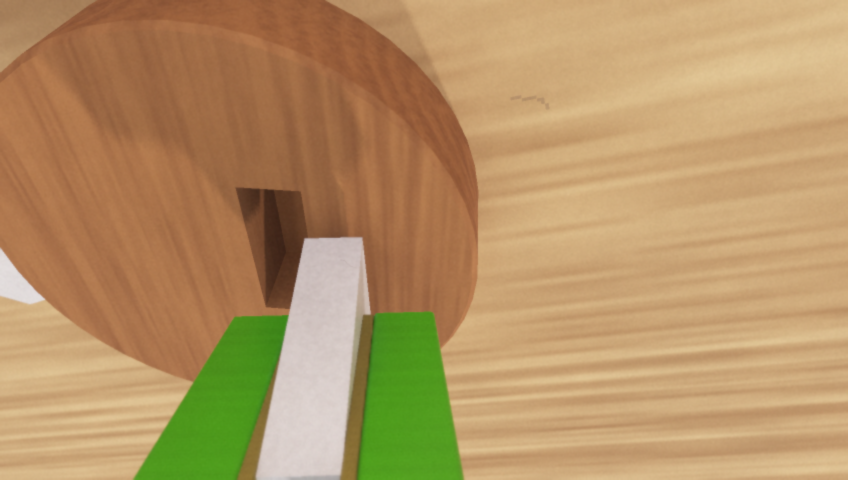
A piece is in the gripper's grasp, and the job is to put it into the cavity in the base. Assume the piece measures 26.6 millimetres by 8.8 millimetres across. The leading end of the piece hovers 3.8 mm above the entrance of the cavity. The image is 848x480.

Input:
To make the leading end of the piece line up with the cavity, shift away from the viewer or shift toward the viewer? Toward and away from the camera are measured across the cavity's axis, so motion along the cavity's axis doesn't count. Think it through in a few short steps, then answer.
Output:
Leading end at [342, 297], cavity at [281, 255]
Gap along the axis ≈ 3.8 mm
Pushed straight in, it lands at [346, 280]
Its miss has a component of 6.9 px away from the viewer
Scale that way ≈ 3.97 px/mm
Offset = 6.9 / 3.97 = 1.7 mm
=> Toward

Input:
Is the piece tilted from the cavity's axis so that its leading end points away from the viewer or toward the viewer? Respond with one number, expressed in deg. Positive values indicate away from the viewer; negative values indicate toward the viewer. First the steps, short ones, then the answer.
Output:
If it were straight, the piece would be seen about 50° from end-on
It's seen about 47° from end-on
Its rear end leans 50 - 47 = 3° toward the viewer, so its leading end points away from the viewer
=> 3

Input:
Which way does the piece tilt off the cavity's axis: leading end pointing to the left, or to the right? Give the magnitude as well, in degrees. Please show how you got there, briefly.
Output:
Leading end at [342, 297]
30 mm back along its center line: [323, 468]
If it were straight, that would be at [301, 470]
The difference has a component of 19.6 px to the right
At about 7.74 px/mm, that's 19.6 / 7.74 = 2.5 mm
Its rear end leans asin(2.5 / 30) = 5° that way, so its leading end points to the left
=> Left, 5°

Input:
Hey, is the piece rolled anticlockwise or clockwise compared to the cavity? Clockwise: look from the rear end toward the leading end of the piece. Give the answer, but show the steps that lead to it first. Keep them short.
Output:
Across its leading end, its midline runs from [316, 297] to [368, 296]
Matched to the cavity, that would run from [316, 297] to [368, 297]
So it's rolled about 2° anticlockwise
=> Anticlockwise
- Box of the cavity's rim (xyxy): [235, 187, 319, 311]
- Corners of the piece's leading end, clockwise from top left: [304, 238], [362, 237], [374, 346], [326, 347]
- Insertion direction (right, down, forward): [0.07, -0.67, 0.74]
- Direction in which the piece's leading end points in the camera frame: [-0.02, -0.66, 0.75]
